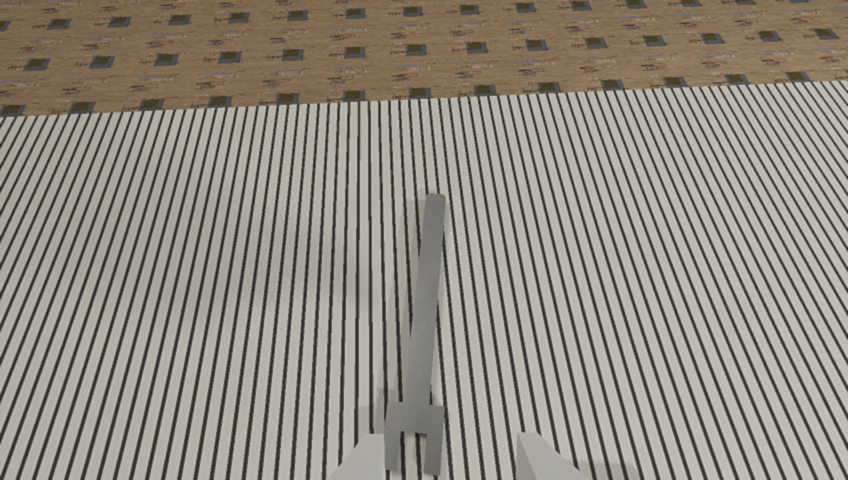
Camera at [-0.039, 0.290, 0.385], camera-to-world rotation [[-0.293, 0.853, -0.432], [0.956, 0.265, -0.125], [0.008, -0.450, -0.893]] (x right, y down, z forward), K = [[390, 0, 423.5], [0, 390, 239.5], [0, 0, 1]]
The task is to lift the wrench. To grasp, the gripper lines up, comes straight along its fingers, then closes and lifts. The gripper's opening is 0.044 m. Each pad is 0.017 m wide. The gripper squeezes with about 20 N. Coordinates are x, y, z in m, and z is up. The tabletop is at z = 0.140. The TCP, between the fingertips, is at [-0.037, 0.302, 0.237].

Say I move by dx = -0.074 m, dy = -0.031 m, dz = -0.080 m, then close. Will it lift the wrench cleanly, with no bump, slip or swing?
No

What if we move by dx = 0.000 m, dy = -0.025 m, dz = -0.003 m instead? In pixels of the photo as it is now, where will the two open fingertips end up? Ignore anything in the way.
[316, 430] and [442, 429]

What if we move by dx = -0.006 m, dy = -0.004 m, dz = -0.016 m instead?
[383, 434] and [500, 432]

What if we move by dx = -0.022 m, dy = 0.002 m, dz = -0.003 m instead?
[410, 390] and [531, 389]
